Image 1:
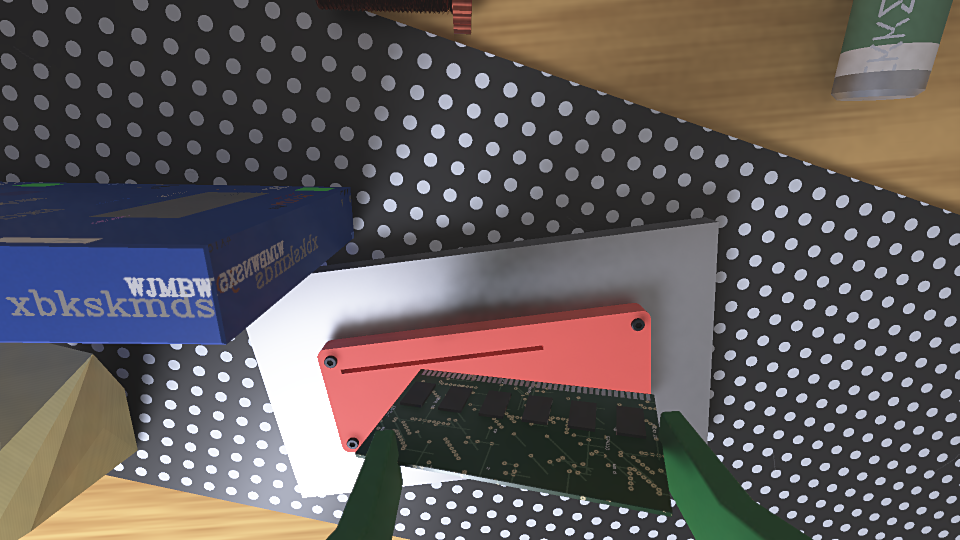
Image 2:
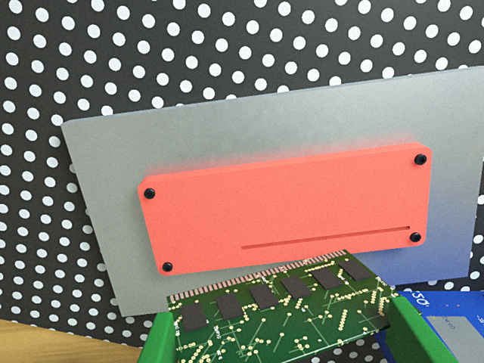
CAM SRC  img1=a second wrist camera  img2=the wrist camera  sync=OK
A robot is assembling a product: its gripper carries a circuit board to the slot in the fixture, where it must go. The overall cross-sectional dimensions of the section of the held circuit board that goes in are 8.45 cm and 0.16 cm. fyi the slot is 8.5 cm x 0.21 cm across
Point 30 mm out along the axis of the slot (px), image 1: (435, 404)
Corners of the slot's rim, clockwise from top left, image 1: (344, 369), (539, 345), (539, 350), (345, 373)
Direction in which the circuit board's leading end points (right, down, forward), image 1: [0.29, -0.32, 0.90]
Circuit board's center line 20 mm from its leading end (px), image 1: (516, 417)
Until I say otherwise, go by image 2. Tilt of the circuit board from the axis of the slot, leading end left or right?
Left
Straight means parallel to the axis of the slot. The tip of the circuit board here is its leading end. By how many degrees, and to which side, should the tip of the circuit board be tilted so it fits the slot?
17.2° to the right
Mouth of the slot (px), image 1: (441, 359)
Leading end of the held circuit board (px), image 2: (262, 272)
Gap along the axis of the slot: 23 mm
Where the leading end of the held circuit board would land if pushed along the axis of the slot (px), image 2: (259, 245)
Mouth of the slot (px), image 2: (324, 237)
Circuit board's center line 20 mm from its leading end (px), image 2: (282, 300)
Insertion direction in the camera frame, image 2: [-0.02, -0.35, 0.93]
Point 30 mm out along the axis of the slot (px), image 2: (342, 274)
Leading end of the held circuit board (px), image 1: (527, 382)
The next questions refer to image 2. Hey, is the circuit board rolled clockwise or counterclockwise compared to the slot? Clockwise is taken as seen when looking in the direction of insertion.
Clockwise
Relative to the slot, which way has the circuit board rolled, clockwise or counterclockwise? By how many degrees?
3.4° clockwise
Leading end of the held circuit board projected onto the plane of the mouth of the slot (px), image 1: (521, 351)
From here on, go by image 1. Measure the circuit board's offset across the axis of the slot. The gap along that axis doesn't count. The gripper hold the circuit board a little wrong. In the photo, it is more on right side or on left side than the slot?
Right side
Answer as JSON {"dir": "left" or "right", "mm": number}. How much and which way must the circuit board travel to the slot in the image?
{"dir": "left", "mm": 33}
